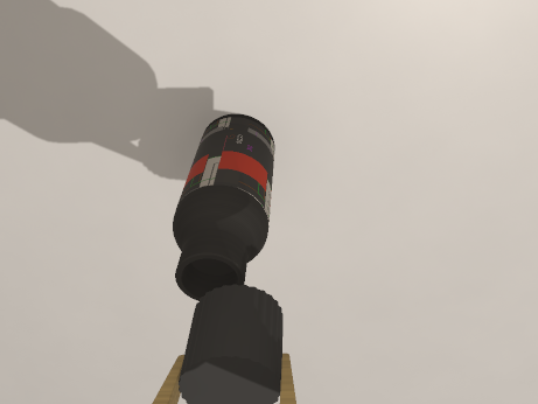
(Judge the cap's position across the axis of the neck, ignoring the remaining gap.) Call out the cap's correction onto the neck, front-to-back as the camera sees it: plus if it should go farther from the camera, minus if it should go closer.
-8 mm

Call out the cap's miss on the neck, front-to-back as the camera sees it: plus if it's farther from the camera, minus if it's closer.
+8 mm

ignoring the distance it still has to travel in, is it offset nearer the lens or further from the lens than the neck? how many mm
further from the lens, 8 mm

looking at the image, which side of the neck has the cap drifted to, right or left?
right
